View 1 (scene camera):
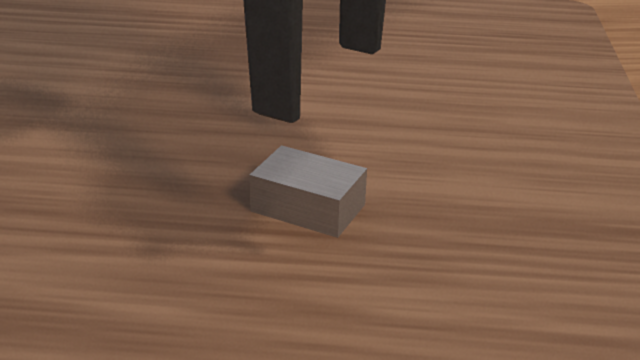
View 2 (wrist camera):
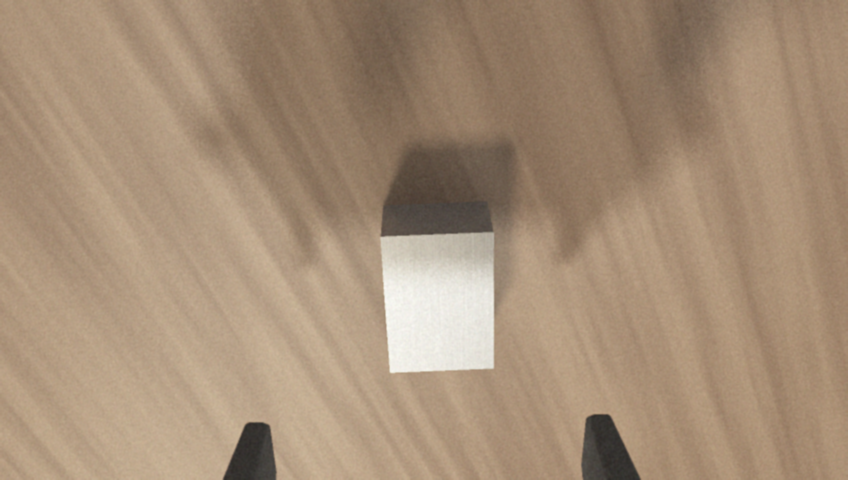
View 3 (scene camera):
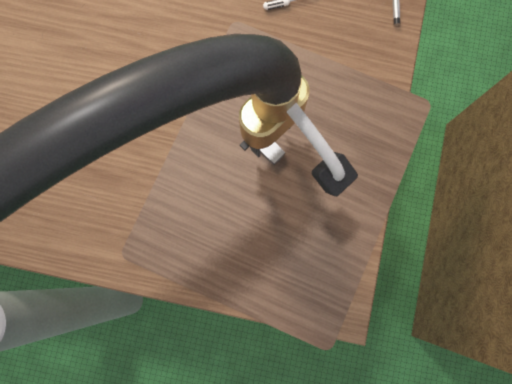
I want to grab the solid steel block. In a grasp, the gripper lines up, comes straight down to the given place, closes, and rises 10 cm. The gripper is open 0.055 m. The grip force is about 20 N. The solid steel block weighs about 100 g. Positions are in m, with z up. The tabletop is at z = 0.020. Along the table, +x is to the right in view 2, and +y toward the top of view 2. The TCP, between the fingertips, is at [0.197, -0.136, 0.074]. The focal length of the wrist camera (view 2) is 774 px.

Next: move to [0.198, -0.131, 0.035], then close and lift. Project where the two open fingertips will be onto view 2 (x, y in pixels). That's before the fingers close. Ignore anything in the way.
[303, 308] and [554, 302]

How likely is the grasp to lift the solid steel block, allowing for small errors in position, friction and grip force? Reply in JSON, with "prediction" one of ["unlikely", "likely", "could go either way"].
{"prediction": "could go either way"}

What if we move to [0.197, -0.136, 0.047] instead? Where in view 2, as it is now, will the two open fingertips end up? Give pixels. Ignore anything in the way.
[293, 360] and [557, 354]

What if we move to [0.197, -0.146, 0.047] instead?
[297, 399] and [554, 393]

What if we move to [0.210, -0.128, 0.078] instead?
[345, 428] and [673, 421]
